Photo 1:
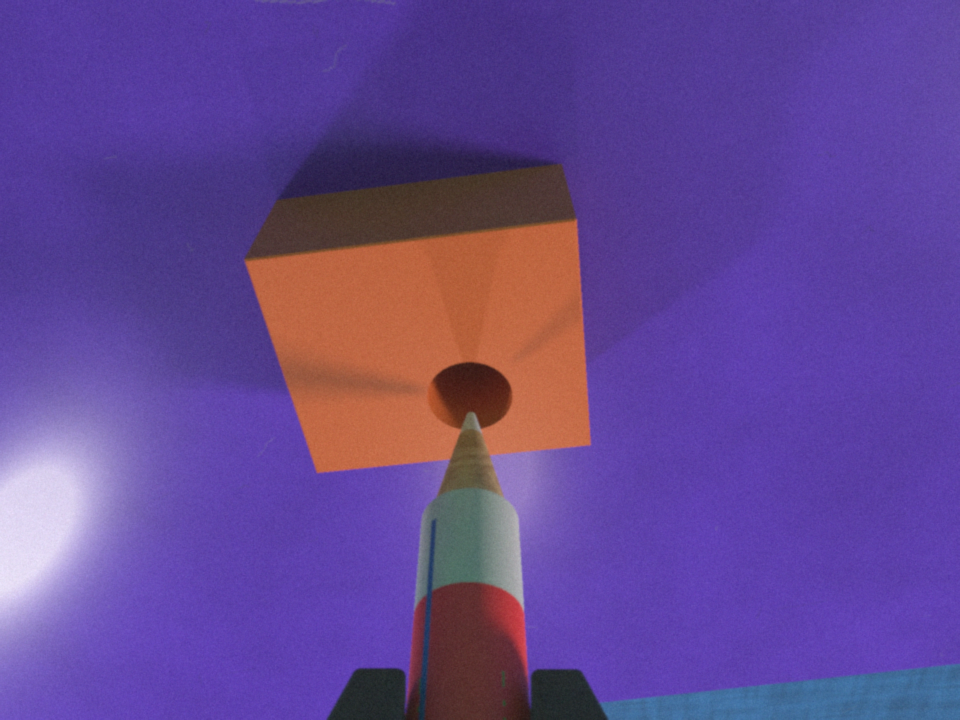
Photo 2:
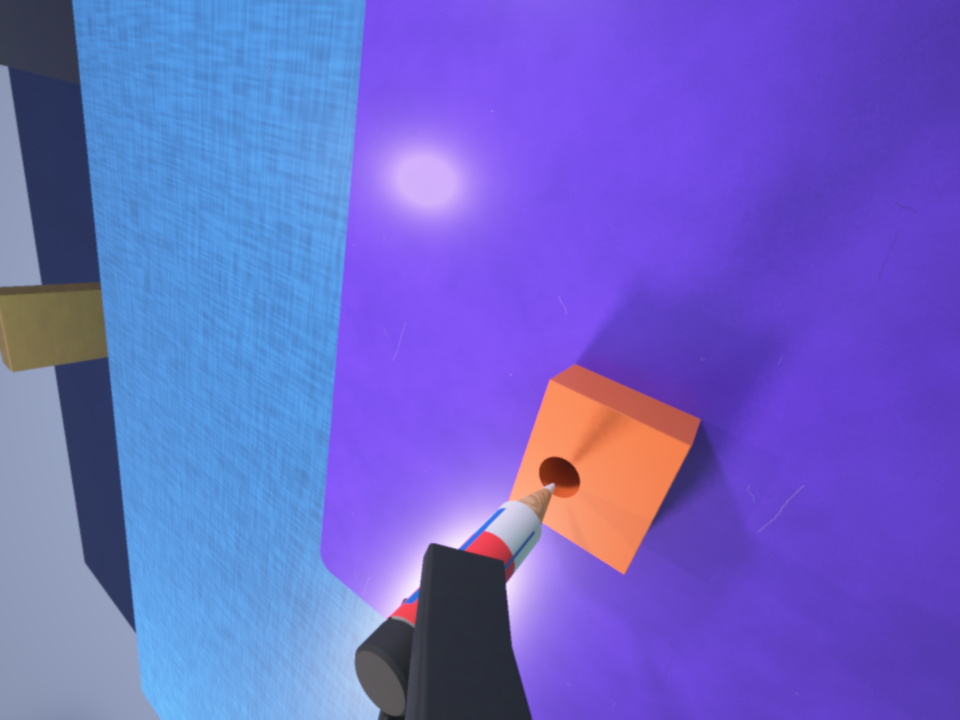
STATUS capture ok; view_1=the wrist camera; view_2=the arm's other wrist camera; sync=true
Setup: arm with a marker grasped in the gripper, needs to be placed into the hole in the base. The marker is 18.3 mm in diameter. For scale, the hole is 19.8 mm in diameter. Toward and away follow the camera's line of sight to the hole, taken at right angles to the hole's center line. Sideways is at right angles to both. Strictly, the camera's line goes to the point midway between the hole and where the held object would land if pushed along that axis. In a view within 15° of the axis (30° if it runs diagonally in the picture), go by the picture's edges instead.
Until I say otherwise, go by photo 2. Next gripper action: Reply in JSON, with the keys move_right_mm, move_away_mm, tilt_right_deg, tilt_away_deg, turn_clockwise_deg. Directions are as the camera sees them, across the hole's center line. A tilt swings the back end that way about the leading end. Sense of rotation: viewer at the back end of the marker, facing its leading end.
{"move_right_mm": -0.4, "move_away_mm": -0.2, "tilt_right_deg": 0, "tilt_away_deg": 0, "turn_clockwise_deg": 0}
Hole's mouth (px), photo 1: [469, 397]
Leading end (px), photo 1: [471, 415]
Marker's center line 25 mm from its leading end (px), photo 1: [470, 494]
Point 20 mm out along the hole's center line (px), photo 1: [469, 454]
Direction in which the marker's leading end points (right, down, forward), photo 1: [0.00, -0.57, 0.82]
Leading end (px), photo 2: [553, 485]
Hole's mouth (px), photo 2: [558, 477]
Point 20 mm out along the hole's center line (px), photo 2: [540, 498]
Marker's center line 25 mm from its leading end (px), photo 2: [528, 513]
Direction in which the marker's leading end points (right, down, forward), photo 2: [0.53, -0.21, 0.82]
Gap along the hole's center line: 7.1 mm
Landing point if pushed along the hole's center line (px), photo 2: [559, 478]
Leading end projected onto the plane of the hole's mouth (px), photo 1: [471, 396]
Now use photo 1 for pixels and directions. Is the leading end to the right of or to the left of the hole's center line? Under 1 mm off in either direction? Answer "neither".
neither
